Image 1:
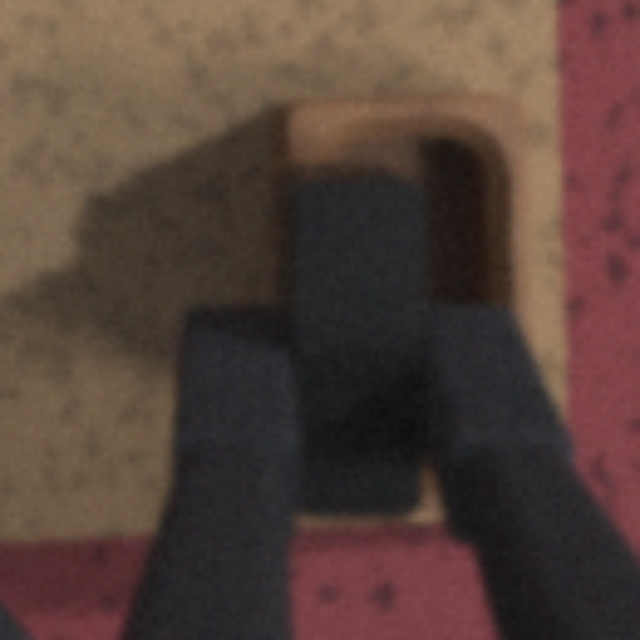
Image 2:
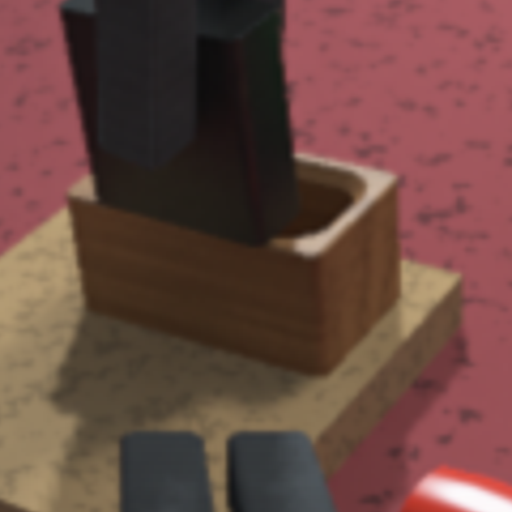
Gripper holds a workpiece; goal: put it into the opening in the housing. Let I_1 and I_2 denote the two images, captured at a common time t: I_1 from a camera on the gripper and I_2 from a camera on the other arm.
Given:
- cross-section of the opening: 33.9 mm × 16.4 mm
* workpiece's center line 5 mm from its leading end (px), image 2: [191, 174]
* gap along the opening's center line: 0.5 mm
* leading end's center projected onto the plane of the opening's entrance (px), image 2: [196, 208]
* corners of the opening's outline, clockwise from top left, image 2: [97, 186], [163, 136], [365, 181], [305, 237]
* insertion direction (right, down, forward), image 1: [-0.07, -0.03, 1.00]
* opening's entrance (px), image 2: [229, 183]
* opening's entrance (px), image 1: [413, 307]
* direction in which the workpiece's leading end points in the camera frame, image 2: [0.15, 0.81, 0.57]

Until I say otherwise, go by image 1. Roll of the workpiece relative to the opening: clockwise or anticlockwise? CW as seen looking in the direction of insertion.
clockwise

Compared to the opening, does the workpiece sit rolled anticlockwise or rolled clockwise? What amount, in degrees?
clockwise, 2°

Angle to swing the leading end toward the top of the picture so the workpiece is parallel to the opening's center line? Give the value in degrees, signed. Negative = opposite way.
0

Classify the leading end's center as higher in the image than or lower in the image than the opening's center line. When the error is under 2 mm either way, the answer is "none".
none

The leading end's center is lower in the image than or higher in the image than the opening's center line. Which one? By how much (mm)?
higher, 0.1 mm

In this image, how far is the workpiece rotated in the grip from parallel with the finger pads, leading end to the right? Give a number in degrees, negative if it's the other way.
-1
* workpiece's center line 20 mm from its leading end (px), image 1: [351, 334]
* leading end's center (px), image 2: [196, 205]
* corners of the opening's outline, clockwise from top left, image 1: [325, 140], [489, 134], [499, 472], [336, 480]
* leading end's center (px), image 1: [336, 306]
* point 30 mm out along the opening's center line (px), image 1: [469, 348]
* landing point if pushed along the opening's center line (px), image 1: [336, 306]

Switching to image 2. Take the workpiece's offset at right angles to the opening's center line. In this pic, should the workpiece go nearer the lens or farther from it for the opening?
Farther
